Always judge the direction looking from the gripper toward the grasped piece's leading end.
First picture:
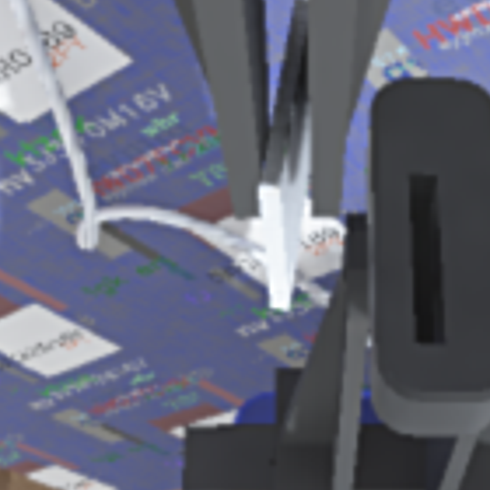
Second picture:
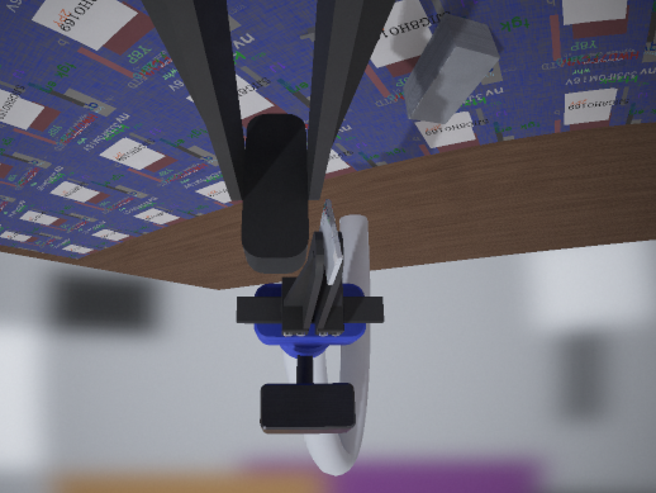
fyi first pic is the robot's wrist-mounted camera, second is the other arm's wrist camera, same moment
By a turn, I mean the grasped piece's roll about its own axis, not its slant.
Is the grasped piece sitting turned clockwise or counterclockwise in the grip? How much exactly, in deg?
Clockwise, 8°
